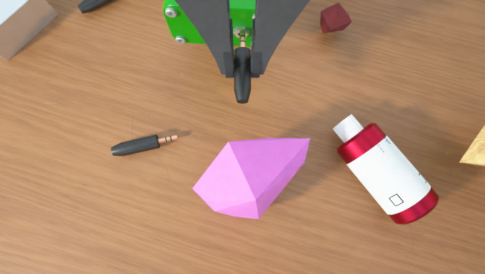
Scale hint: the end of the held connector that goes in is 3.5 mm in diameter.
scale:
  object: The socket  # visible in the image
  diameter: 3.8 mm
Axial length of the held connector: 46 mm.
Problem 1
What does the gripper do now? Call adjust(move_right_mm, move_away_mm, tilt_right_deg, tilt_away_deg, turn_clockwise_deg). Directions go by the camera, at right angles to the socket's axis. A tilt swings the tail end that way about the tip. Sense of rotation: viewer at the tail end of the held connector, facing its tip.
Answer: adjust(-0.7, 4.6, -4, 2, 0)
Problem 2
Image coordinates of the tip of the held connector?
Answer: (242, 30)
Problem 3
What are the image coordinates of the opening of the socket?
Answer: (240, 34)
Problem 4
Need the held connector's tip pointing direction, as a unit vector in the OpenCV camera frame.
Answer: [0.00, -0.96, 0.27]
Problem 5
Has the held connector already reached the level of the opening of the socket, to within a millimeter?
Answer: yes
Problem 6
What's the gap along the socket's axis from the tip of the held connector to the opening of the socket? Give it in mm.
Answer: 0 mm
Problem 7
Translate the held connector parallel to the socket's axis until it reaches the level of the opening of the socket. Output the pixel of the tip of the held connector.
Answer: (242, 30)
